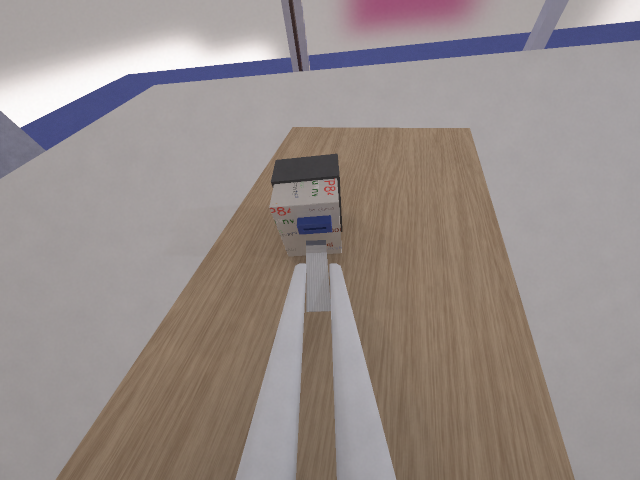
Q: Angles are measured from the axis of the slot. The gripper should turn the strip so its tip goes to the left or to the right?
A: So the tip goes to the right.
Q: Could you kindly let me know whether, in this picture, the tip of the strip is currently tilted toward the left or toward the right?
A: The tip is tilted toward the left.
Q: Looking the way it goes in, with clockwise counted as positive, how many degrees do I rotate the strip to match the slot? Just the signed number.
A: -6
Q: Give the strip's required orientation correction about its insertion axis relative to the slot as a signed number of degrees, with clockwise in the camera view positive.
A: -6°
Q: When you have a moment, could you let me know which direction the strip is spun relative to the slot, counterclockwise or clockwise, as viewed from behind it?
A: Clockwise
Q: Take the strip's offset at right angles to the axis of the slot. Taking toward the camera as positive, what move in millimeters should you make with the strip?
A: 10 mm
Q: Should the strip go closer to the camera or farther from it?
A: Closer
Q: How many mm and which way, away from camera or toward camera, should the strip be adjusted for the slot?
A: 10 mm toward the camera.
